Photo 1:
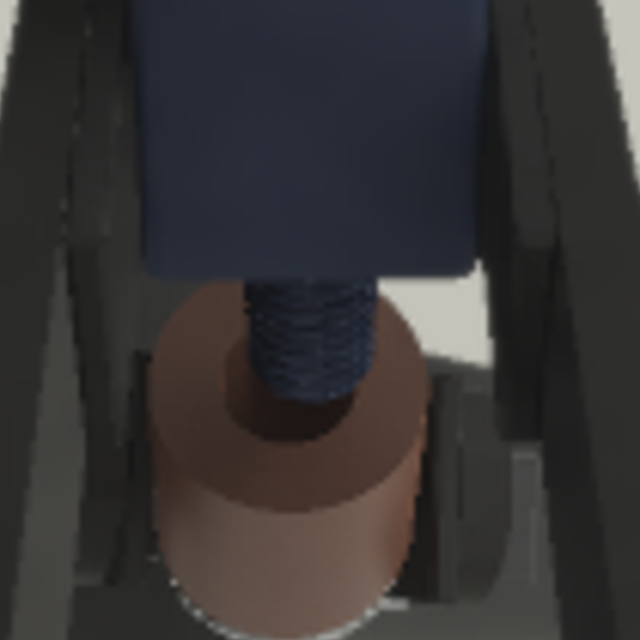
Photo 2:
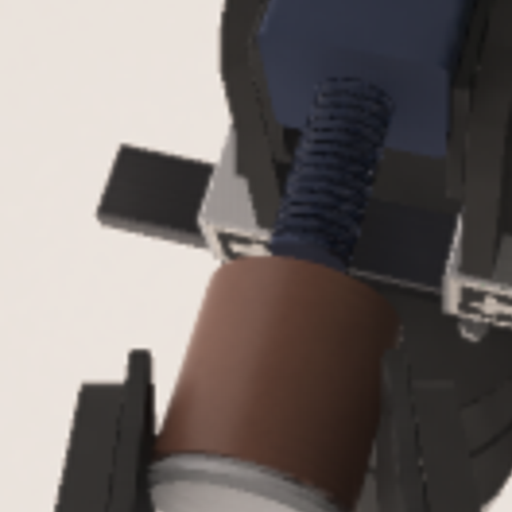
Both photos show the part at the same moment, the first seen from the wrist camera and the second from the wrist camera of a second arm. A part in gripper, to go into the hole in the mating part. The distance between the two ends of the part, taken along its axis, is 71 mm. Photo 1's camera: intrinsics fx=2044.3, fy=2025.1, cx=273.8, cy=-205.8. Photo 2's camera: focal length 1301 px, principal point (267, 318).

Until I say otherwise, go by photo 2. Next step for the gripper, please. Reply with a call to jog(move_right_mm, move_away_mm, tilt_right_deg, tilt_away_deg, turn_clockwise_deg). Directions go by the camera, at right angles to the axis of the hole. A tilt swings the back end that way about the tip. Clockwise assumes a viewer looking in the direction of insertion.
jog(1.3, -1.8, 0, 8, 0)
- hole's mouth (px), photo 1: (288, 380)
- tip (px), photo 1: (311, 351)
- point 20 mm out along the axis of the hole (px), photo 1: (293, 239)
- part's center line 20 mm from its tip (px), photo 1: (309, 169)
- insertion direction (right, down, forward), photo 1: [-0.01, 0.72, 0.70]
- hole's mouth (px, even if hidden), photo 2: (304, 309)
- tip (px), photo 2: (307, 259)
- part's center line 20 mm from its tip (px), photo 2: (352, 108)
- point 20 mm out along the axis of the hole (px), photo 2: (347, 163)
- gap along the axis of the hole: 0.7 cm
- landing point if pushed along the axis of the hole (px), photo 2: (291, 313)
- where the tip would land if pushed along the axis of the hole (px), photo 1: (308, 398)
